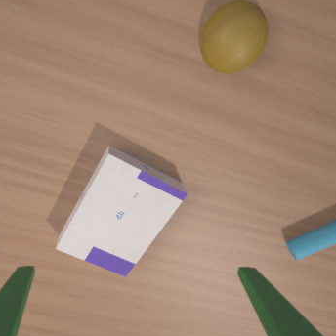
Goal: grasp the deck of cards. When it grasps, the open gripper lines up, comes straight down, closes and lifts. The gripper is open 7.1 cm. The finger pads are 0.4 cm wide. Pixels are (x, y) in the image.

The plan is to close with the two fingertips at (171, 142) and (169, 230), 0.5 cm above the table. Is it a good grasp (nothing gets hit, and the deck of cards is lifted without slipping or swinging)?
No
